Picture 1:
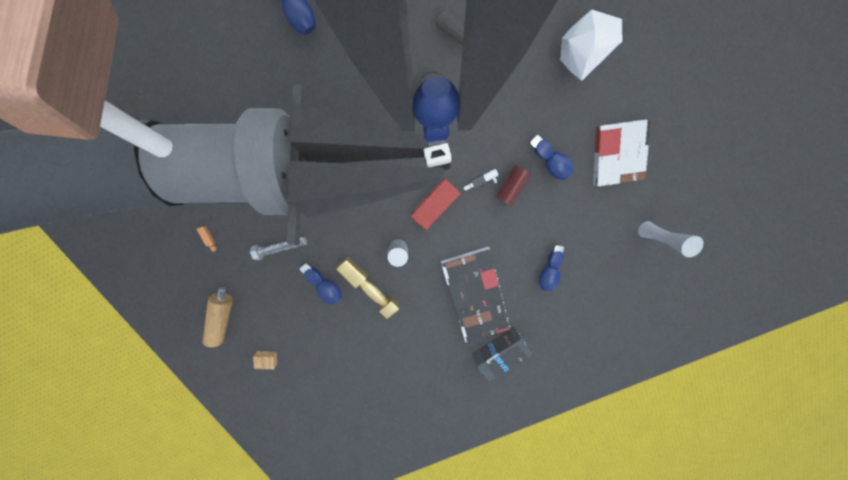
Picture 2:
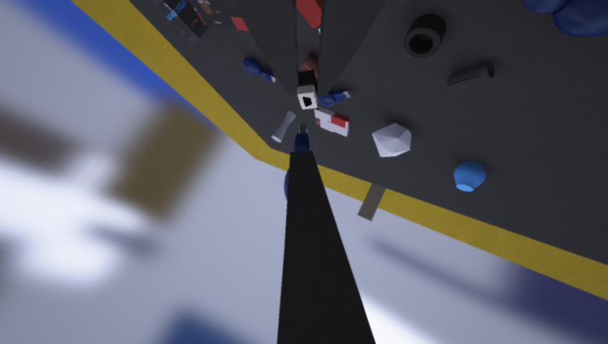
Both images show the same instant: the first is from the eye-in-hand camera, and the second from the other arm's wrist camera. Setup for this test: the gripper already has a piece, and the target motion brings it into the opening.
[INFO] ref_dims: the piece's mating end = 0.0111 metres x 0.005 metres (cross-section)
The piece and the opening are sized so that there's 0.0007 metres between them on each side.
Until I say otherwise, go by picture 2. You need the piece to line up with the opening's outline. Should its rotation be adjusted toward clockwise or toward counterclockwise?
It should be adjusted toward counterclockwise.

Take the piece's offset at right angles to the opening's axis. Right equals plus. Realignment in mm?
2 mm

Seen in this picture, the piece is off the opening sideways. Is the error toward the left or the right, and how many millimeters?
Toward the left, 2 mm

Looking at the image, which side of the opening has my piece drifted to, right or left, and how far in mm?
Left, 2 mm
